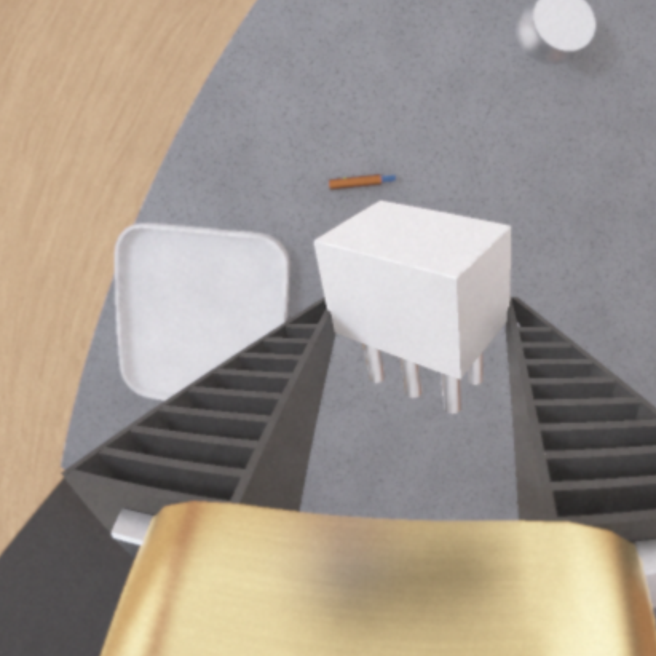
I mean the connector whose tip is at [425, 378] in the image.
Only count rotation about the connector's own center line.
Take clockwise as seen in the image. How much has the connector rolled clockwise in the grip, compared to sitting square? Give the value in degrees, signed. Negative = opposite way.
29

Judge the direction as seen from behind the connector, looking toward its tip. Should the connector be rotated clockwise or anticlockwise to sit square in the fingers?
Anticlockwise

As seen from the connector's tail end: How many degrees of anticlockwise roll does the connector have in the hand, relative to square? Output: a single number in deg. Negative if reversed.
-29

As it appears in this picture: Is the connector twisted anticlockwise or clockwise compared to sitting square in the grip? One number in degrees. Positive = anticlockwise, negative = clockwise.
-29
